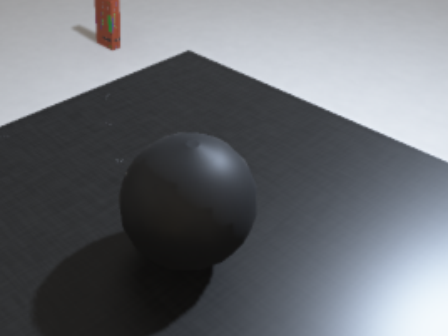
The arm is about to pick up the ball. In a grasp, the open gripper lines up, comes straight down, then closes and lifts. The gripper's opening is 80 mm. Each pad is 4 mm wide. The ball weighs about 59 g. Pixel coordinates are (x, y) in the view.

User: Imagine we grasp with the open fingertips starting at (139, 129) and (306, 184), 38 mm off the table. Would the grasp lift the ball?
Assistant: No
